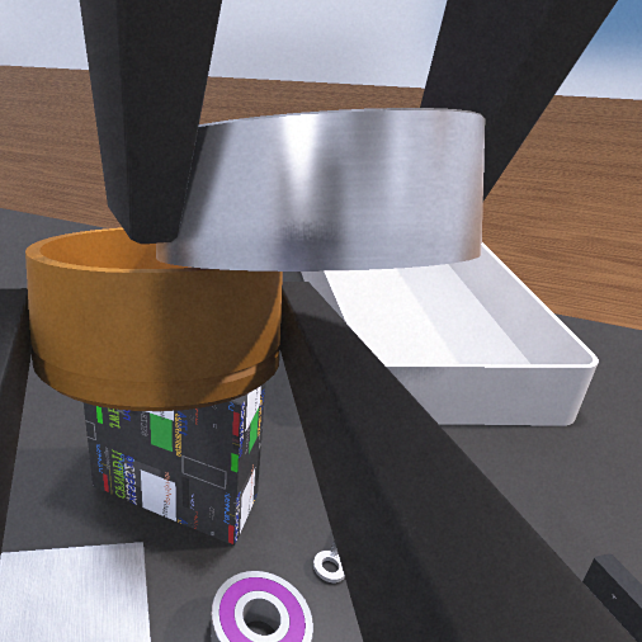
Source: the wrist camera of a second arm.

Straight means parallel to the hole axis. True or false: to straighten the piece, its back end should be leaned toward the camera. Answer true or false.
true
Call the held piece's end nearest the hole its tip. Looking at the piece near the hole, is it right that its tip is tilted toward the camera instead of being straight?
Yes
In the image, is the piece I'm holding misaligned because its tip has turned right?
Yes
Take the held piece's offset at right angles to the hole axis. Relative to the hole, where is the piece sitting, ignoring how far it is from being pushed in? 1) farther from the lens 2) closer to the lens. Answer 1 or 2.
2
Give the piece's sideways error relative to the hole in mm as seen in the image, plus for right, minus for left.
+25 mm
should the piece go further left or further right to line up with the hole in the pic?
further left
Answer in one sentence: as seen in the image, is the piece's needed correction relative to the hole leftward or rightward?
Its needed correction is leftward.
